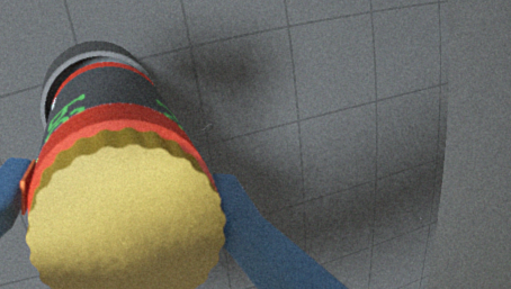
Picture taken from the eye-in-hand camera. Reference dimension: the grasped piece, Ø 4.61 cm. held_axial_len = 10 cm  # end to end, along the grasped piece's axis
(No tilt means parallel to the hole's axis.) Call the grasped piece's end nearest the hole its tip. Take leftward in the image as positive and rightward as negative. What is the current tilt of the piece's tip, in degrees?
-2°

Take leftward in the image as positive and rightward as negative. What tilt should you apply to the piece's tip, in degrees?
2°

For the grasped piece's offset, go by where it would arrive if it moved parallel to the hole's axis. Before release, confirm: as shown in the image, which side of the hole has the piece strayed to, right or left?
Right

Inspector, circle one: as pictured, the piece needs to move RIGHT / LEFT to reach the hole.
Left

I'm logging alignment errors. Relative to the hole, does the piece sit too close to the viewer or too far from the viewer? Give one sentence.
It sits too far from the viewer.

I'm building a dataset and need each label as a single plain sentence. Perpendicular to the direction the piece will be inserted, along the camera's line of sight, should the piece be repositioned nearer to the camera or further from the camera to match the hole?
It should be repositioned nearer to the camera.

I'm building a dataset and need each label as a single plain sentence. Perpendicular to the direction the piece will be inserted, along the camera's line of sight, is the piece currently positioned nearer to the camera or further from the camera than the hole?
It is positioned further from the camera.

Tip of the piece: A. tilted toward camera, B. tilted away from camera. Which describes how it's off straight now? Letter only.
B

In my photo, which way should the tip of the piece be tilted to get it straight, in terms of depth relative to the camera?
Toward the camera

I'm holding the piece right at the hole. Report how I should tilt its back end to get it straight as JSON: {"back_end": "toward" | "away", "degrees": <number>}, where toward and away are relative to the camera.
{"back_end": "away", "degrees": 3}
